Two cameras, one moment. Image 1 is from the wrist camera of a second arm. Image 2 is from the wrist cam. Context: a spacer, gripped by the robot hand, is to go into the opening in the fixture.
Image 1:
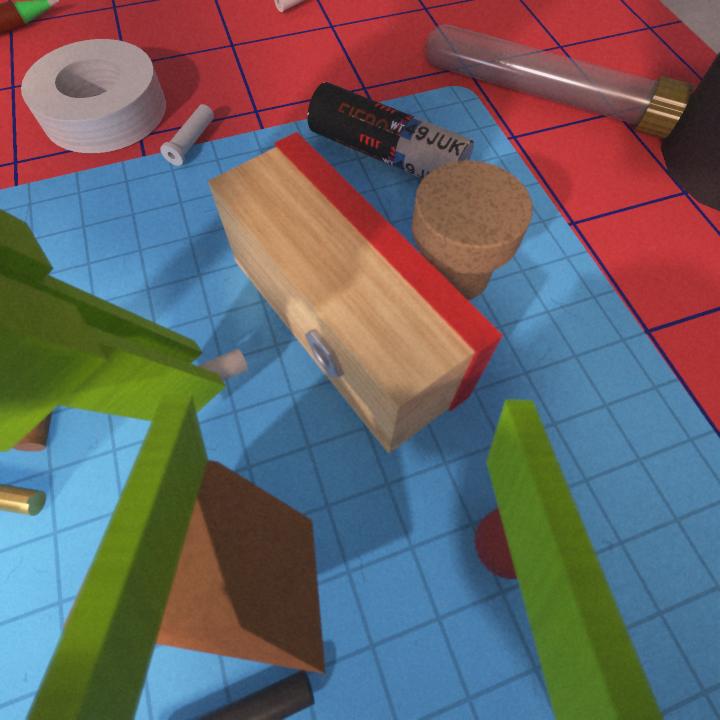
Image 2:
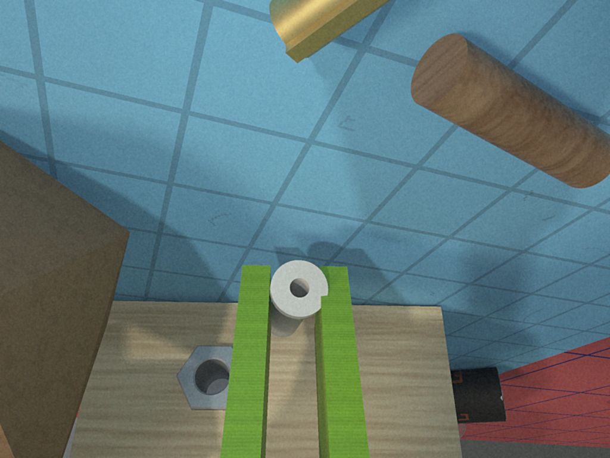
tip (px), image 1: (242, 359)
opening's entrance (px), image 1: (321, 355)
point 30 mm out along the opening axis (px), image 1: (235, 411)
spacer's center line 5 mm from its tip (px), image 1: (228, 365)
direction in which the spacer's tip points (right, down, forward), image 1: [0.85, -0.40, 0.36]
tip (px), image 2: (282, 321)
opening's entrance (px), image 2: (211, 375)
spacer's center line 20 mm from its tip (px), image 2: (292, 301)
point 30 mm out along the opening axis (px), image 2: (193, 341)
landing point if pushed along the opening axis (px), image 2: (282, 344)
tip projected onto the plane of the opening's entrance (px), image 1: (291, 329)
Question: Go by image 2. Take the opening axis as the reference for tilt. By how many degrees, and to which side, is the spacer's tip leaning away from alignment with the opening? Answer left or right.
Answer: 3.5 degrees, left
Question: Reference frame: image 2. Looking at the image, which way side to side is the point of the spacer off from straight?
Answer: Left
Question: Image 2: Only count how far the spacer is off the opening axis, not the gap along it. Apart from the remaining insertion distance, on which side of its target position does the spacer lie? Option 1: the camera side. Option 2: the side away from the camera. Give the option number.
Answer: 2
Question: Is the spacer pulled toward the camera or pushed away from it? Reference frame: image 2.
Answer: pushed
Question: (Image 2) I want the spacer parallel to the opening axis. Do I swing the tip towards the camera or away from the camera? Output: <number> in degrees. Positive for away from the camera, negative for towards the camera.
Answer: -9.1
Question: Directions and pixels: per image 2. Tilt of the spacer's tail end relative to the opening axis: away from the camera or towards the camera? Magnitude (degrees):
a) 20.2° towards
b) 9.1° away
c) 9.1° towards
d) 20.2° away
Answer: c
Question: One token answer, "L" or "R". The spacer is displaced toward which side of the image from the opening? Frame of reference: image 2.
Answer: R
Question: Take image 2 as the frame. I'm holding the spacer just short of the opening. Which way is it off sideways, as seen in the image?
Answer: Right.
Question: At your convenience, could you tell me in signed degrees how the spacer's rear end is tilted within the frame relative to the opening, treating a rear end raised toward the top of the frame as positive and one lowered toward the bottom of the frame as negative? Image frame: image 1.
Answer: +8.8°
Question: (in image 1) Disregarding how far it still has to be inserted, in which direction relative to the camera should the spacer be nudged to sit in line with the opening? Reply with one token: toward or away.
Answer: toward
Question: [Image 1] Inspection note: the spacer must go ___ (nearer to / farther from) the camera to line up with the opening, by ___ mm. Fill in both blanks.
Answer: Nearer to, 15.7 mm
